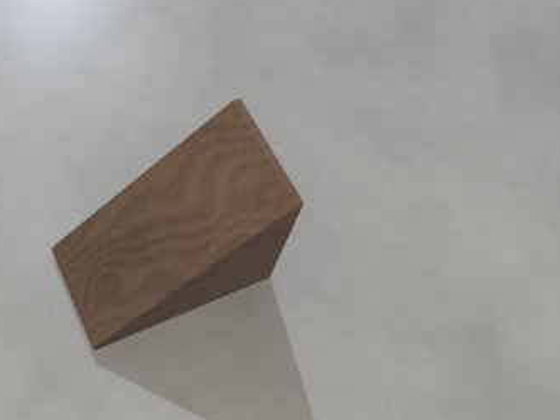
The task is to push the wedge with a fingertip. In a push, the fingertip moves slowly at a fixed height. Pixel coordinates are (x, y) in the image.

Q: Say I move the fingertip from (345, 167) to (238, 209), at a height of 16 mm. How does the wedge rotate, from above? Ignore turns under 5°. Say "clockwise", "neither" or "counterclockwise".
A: neither
